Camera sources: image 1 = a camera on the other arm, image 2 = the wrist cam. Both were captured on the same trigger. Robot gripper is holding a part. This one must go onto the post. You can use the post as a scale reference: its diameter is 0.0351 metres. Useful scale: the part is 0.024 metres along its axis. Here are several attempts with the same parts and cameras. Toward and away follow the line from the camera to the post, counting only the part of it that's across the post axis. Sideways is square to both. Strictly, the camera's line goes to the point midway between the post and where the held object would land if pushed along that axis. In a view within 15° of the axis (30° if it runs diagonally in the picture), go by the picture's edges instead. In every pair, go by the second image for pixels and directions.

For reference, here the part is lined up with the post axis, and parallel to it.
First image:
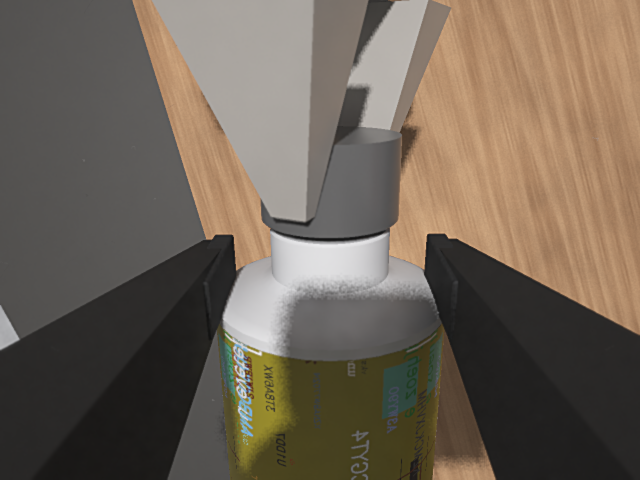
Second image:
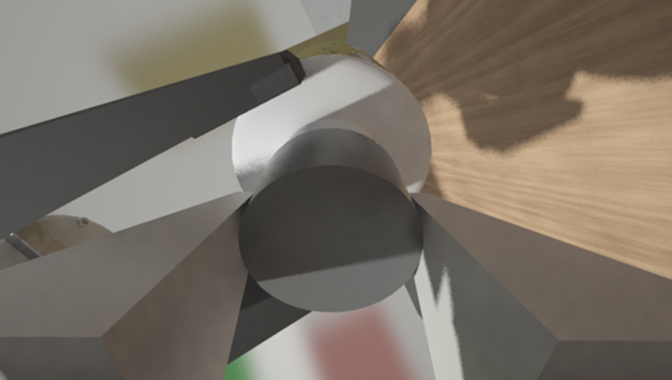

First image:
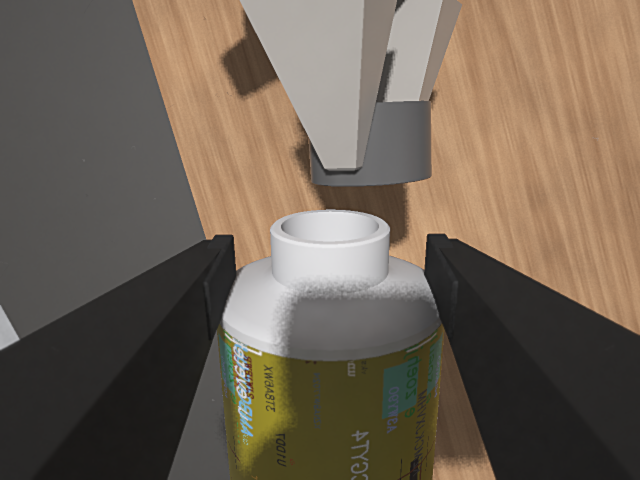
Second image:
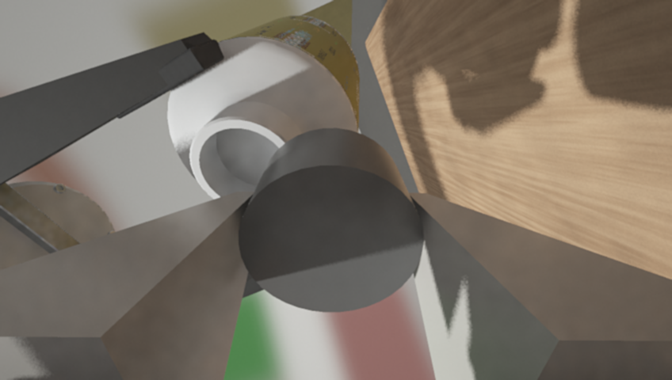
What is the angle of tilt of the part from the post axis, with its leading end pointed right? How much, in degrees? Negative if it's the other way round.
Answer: -2
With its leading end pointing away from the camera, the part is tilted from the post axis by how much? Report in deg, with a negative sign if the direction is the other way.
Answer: 7

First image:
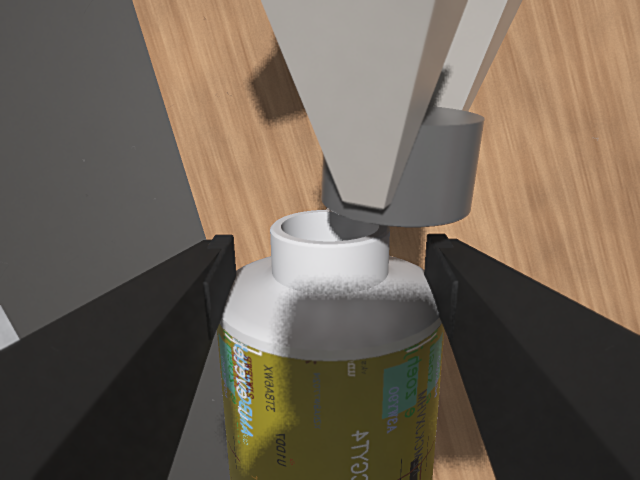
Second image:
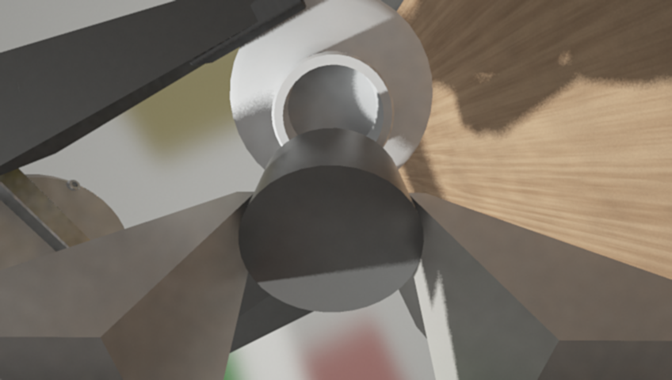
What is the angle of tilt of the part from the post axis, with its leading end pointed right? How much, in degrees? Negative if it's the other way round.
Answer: 1
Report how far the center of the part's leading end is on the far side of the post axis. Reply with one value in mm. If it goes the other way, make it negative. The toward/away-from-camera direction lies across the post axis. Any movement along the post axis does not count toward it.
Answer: 19.8
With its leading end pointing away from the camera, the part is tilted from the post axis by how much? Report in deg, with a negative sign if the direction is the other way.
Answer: -3

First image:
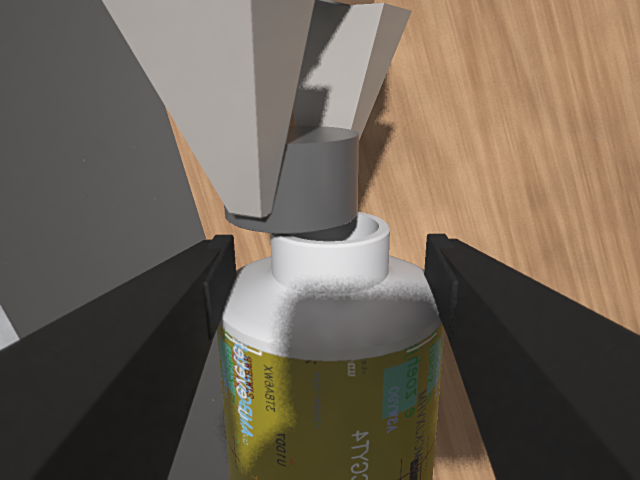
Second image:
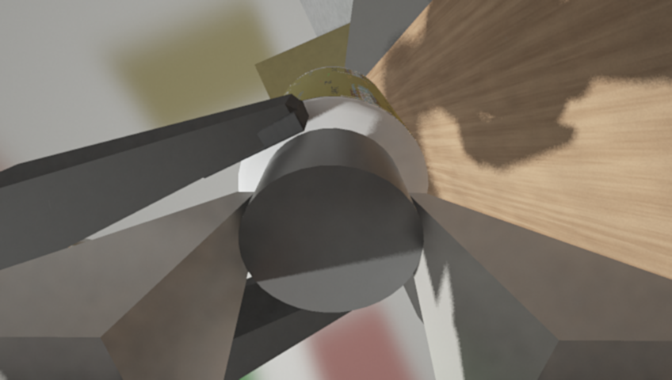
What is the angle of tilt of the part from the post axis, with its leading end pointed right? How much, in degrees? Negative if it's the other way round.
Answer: 0
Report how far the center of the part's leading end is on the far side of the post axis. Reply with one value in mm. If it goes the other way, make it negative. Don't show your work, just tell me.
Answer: -12.5
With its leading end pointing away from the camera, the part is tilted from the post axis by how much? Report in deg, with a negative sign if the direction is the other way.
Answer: 0

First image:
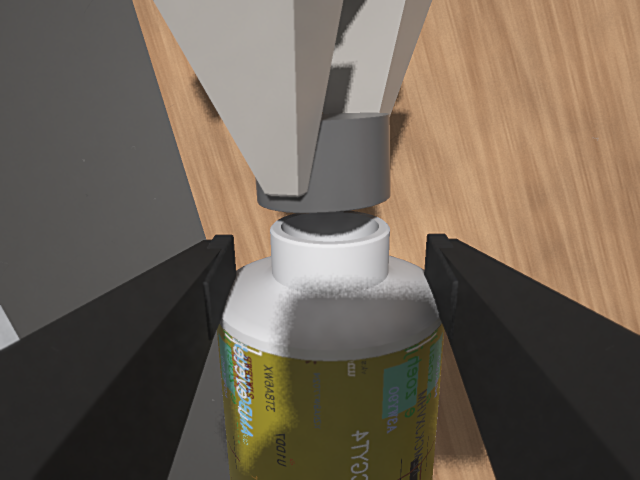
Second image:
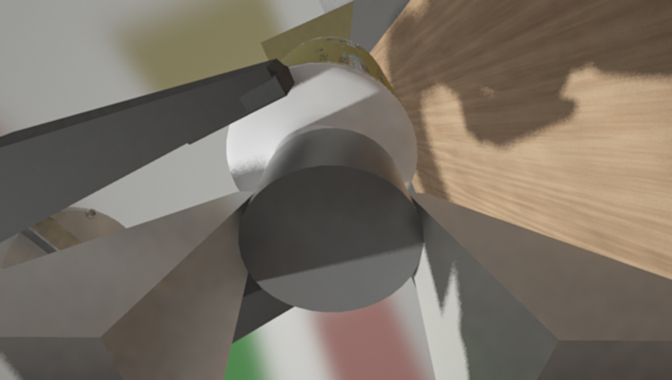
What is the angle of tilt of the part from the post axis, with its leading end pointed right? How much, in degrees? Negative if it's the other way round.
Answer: -1
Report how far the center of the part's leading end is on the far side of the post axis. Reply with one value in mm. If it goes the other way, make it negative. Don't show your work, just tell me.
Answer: -4.5
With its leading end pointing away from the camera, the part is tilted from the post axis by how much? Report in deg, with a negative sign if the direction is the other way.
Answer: 3
